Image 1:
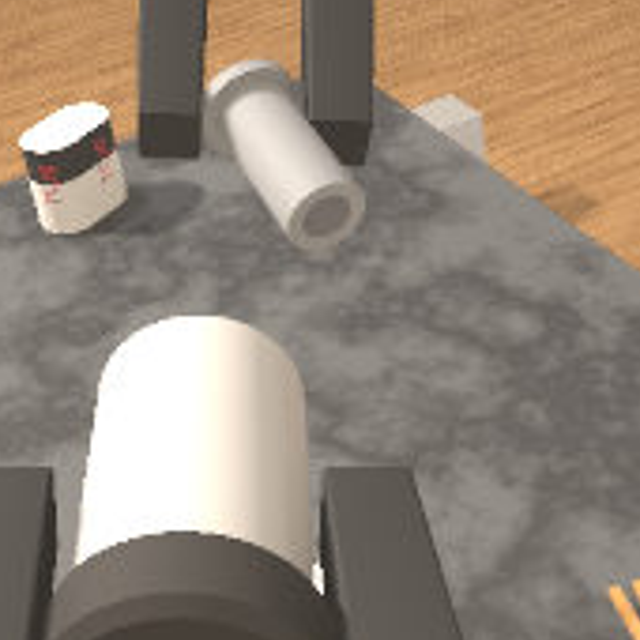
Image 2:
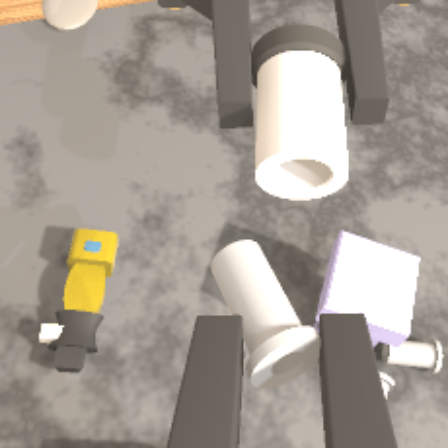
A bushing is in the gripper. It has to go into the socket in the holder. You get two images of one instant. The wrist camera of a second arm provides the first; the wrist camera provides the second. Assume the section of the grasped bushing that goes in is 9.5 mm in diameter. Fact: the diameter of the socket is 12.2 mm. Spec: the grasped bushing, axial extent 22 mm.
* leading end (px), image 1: (326, 216)
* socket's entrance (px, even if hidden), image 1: (201, 400)
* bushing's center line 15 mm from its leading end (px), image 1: (268, 136)
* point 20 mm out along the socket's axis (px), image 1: (207, 278)
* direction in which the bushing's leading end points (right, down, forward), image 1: [0.38, 0.51, -0.78]
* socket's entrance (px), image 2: (302, 176)
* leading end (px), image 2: (235, 258)
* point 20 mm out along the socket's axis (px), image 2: (304, 265)
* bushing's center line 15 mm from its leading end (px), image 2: (269, 327)
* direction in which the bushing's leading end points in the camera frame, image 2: [-0.44, -0.60, 0.67]
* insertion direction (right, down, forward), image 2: [-0.02, -0.78, 0.63]
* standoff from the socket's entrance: 21.9 mm
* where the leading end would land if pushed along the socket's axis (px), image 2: (239, 157)
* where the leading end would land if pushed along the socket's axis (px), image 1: (339, 343)

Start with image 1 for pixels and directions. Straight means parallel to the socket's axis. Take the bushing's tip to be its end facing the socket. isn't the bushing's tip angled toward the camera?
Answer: no

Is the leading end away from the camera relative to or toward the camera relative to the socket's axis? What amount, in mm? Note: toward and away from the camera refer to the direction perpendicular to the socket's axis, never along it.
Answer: 6.5 mm toward

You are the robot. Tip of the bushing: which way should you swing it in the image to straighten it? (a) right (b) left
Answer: b
